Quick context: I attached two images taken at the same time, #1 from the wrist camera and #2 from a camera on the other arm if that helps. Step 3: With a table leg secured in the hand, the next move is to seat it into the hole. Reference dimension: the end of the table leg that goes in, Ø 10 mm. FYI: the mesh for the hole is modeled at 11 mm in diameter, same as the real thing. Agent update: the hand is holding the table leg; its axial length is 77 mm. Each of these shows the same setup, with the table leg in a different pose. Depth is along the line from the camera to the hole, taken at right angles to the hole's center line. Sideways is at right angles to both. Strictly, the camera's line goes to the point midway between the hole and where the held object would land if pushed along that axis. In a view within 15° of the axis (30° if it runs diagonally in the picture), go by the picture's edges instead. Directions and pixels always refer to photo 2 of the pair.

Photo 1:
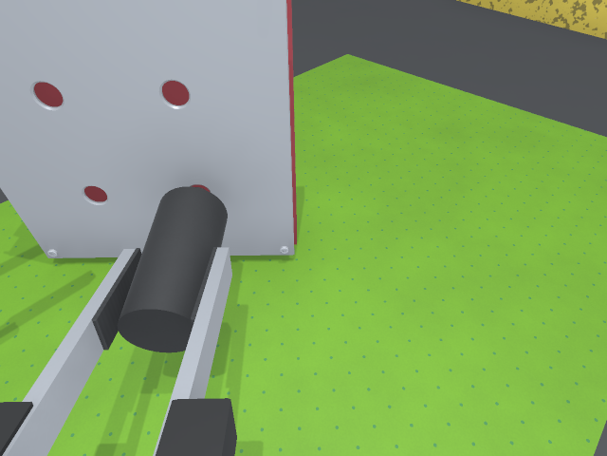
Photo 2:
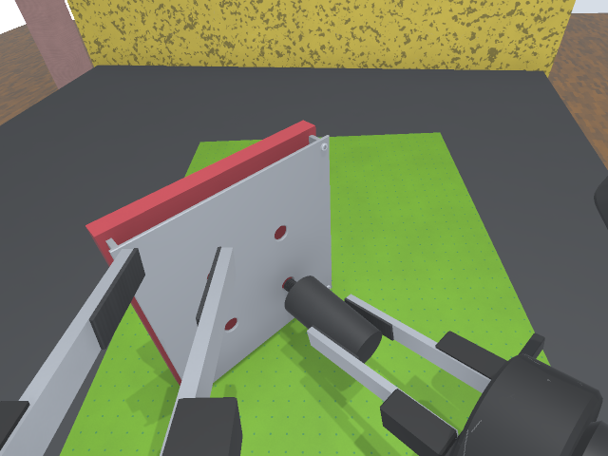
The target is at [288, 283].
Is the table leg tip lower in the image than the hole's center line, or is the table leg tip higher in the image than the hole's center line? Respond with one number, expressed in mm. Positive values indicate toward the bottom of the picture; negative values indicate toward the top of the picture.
0.0
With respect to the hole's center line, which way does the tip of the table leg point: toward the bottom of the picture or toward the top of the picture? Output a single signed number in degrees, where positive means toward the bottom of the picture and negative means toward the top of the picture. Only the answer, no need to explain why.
0
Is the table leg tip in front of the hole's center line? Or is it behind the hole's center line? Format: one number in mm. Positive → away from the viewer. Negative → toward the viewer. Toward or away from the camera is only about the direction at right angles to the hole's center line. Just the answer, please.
0.0
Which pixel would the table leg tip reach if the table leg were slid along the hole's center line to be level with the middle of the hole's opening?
[288, 283]
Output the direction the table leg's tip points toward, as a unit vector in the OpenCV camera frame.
[-0.68, -0.46, 0.57]

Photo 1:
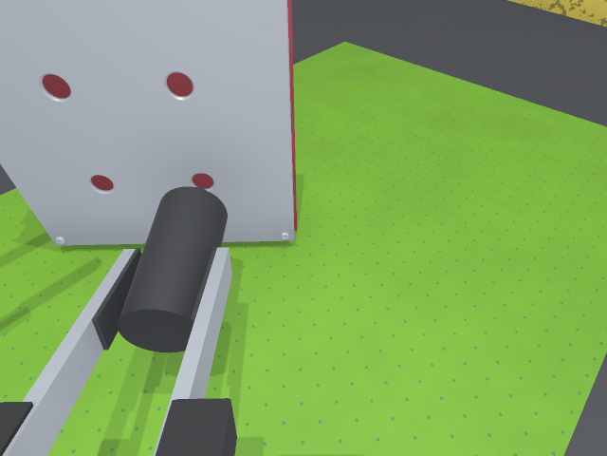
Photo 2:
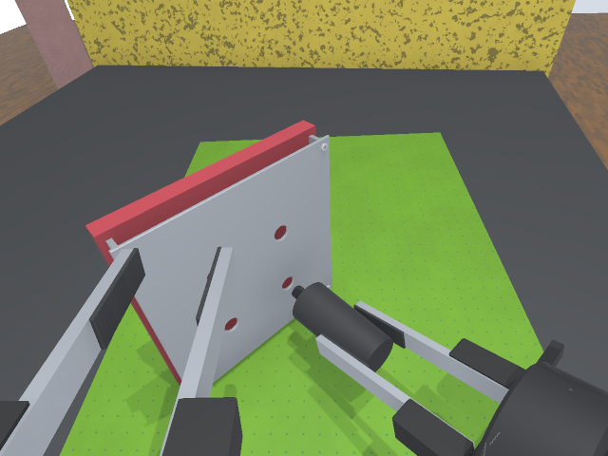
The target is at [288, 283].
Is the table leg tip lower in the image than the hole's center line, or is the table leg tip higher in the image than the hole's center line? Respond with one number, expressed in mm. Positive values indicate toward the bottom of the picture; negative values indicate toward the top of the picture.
0.2
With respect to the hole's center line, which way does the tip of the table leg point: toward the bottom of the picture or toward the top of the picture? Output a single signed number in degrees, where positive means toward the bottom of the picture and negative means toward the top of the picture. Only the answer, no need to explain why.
0
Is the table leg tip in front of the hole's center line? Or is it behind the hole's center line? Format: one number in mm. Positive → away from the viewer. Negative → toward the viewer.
-0.2
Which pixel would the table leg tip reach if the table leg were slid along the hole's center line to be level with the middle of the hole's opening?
[288, 283]
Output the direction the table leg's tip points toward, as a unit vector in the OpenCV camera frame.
[-0.67, -0.44, 0.60]

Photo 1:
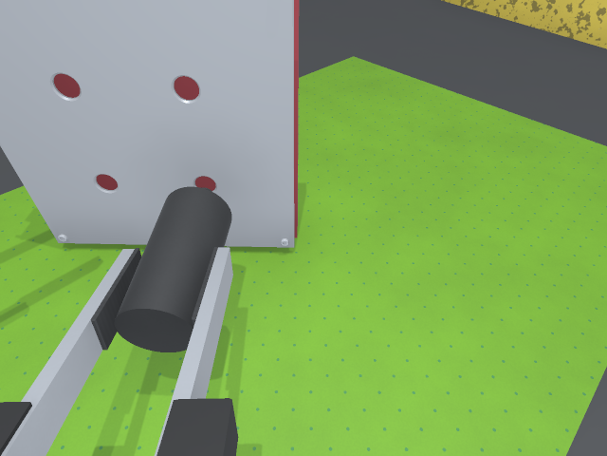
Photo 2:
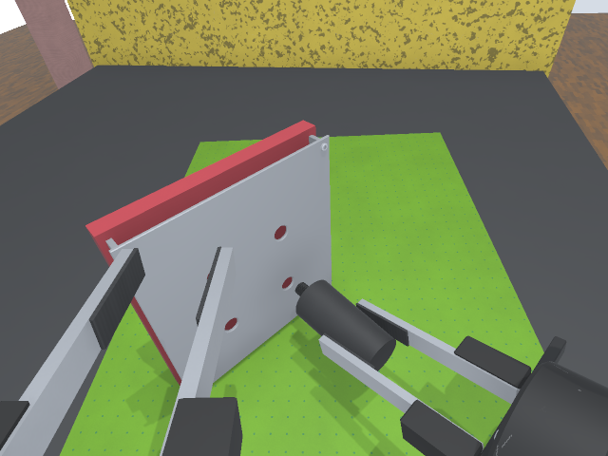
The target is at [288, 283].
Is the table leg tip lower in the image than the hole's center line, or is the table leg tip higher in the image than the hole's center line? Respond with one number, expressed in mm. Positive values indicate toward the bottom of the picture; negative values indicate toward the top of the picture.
-3.3
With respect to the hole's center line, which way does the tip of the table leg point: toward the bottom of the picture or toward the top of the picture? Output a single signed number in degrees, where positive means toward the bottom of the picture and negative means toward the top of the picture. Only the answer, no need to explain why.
-1
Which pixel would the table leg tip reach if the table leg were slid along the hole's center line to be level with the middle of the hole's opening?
[290, 279]
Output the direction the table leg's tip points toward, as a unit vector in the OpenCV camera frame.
[-0.66, -0.47, 0.59]

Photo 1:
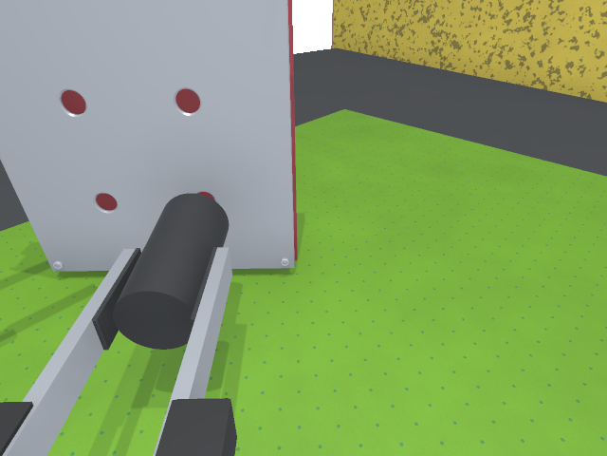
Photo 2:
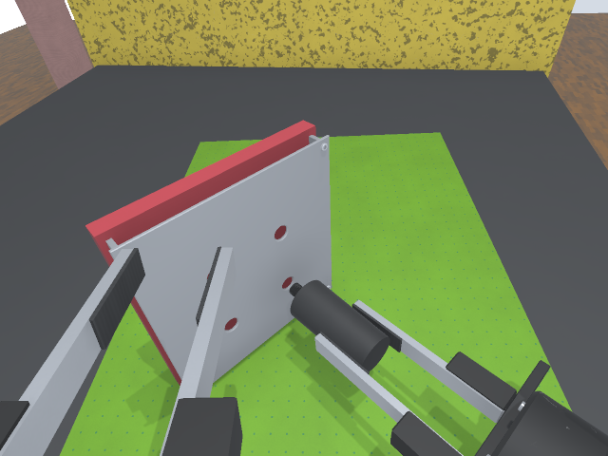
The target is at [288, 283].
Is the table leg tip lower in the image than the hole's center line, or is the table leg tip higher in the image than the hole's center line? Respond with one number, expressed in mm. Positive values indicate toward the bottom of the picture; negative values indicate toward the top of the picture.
-0.2
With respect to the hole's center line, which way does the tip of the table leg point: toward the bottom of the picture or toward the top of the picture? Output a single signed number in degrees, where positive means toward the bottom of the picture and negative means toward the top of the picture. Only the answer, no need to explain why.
0
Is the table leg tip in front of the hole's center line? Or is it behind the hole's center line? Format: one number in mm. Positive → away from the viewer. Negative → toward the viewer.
-0.4
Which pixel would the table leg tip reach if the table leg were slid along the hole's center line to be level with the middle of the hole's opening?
[288, 283]
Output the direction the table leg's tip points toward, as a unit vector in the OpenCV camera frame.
[-0.68, -0.46, 0.57]

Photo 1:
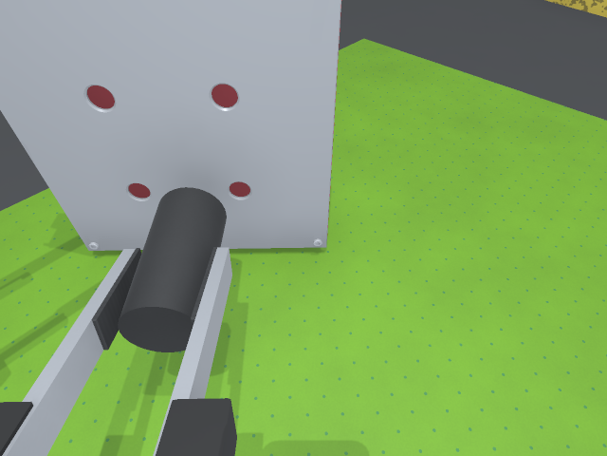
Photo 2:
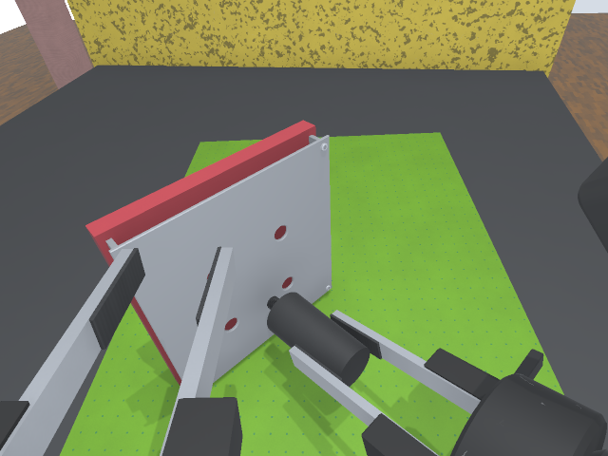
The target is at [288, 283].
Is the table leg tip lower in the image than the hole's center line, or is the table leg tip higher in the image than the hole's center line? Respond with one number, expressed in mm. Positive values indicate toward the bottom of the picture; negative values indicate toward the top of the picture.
17.6
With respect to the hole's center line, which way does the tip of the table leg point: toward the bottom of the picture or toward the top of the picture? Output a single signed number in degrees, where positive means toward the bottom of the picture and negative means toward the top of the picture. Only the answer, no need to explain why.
3
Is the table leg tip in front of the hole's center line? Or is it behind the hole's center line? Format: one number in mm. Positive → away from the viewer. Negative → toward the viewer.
-9.9
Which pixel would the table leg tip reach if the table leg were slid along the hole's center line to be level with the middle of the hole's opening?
[267, 297]
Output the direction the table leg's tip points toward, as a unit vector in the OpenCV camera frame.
[-0.68, -0.39, 0.61]

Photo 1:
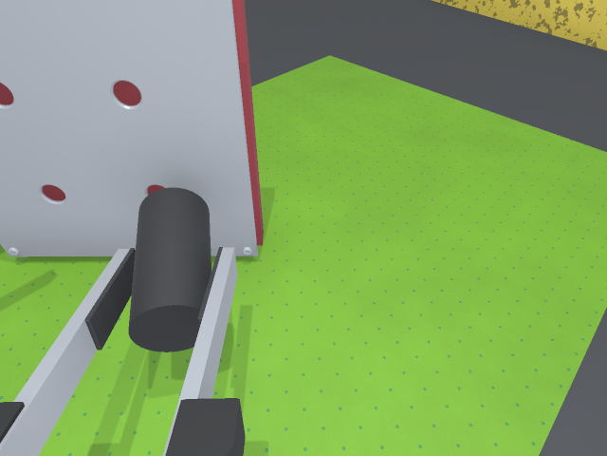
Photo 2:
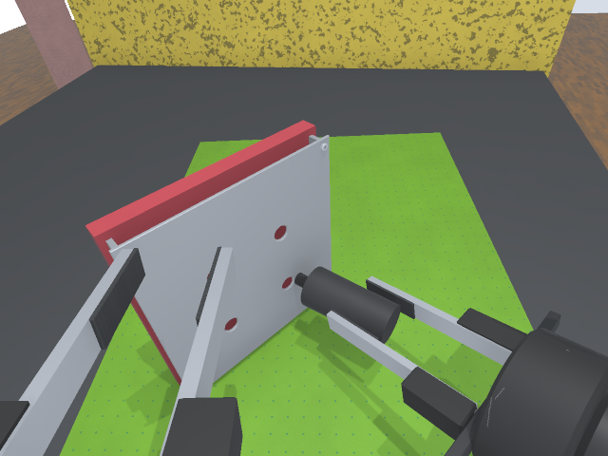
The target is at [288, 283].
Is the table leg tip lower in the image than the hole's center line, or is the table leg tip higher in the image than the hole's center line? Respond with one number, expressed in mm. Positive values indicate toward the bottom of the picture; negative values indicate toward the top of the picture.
-7.7
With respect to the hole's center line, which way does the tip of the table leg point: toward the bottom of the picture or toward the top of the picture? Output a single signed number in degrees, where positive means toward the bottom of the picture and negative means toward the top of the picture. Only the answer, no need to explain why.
11
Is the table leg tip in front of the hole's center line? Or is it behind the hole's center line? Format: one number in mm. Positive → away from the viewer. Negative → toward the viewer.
4.3
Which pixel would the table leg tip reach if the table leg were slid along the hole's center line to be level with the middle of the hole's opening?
[297, 277]
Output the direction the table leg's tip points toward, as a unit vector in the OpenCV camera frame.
[-0.81, -0.34, 0.47]
